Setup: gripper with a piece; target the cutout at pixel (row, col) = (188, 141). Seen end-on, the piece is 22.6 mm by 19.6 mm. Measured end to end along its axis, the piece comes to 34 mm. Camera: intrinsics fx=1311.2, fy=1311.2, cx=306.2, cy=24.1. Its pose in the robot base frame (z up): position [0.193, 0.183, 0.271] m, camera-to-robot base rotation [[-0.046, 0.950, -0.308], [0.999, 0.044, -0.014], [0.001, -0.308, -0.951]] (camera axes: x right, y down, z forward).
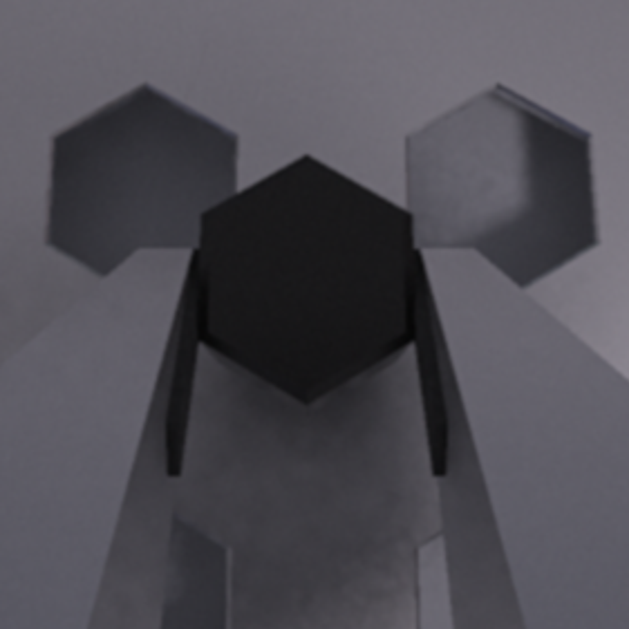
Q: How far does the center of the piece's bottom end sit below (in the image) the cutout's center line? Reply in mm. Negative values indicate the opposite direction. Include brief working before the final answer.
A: Lower end at [306, 313], cutout at [141, 188]
Gap along the axis ≈ 7.9 mm
Pushed straight in, it lands at [306, 319]
Its miss has a component of 131.1 px down in the image
Scale that way ≈ 8.23 px/mm
Offset = 131.1 / 8.23 = 15.9 mm
=> +15.9

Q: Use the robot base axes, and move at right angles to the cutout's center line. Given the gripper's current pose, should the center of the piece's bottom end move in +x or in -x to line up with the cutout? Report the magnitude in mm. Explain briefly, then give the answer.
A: Move right ≈ -20.4 mm, along [-0.05, 1.00, 0.00]
Move down in the image ≈ -15.9 mm, along [1.00, 0.05, 0.00]
x: -20.4 × -0.05 + -15.9 × 1.0 = -14.9 mm
=> 14.9 mm -x

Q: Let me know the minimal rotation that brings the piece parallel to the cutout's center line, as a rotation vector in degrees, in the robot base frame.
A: [0, 0, 0]

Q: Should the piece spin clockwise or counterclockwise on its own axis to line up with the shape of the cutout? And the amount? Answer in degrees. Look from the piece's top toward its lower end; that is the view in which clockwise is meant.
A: 0 degrees

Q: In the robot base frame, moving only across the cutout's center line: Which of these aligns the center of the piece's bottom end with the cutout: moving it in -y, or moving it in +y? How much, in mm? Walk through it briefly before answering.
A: Move right ≈ -20.4 mm, along [-0.05, 1.00, 0.00]
Move down in the image ≈ -15.9 mm, along [1.00, 0.05, 0.00]
y: -20.4 × 1.0 + -15.9 × 0.05 = -21.2 mm
=> 21.2 mm -y

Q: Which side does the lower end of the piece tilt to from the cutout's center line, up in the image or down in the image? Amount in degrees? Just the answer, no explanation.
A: 0 degrees

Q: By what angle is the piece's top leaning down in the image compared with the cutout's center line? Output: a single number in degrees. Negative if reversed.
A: 0

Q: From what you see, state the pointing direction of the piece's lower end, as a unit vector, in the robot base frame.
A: [0.00, 0.00, -1.00]

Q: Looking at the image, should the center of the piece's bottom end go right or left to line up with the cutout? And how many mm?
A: 20.4 mm left

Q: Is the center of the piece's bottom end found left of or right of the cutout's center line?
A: Right

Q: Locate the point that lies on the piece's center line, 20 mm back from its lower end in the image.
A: [306, 292]

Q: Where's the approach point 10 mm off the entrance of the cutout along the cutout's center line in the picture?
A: [131, 172]

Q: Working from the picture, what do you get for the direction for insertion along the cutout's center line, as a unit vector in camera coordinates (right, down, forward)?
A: [0.00, 0.31, 0.95]

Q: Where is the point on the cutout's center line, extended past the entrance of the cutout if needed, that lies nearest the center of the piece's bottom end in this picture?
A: [133, 175]
